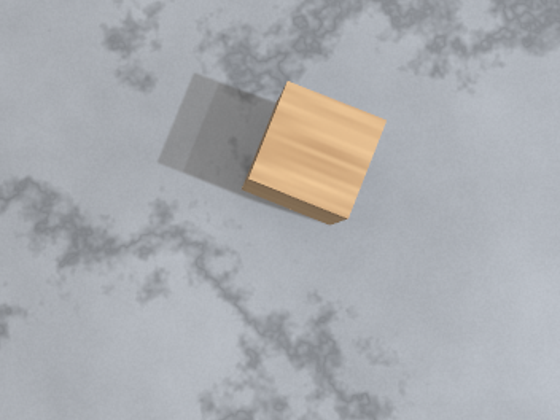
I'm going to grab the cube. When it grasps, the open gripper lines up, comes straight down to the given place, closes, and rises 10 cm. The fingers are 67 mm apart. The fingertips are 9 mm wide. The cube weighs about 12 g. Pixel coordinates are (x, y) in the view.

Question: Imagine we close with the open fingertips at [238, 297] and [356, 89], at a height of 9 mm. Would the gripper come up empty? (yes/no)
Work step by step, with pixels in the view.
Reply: Way in: clear.
The fingers overlap it by 19 mm from their tips.
Width at the pads: 27 mm
Once gripped, the pads press on it head-on.
Weight: about 12 g
Center of mass: [309, 156], 2 mm horizontally from the middle of where it's gripped
The pads can hold that.
Answer: no
